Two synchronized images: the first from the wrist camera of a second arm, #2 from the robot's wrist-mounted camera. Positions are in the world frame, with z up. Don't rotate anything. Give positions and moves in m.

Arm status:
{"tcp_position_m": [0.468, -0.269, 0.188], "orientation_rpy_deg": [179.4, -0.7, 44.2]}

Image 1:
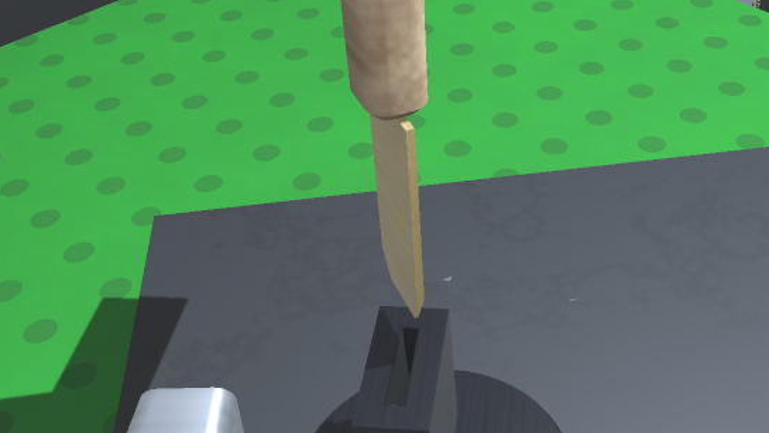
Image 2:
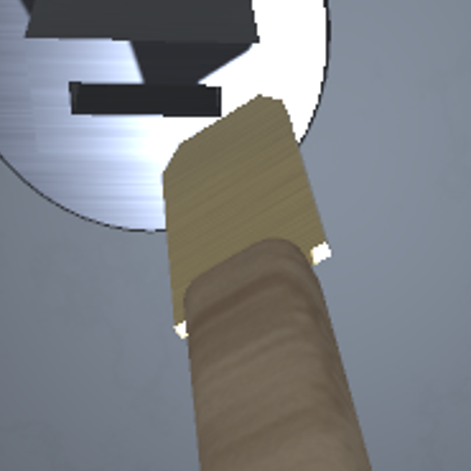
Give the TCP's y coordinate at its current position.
-0.269 m
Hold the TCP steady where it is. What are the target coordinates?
[0.468, -0.269, 0.188]
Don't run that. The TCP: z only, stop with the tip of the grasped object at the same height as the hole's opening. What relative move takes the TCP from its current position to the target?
[0.000, 0.000, -0.010]
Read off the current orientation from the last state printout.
[179.4, -0.7, 44.2]
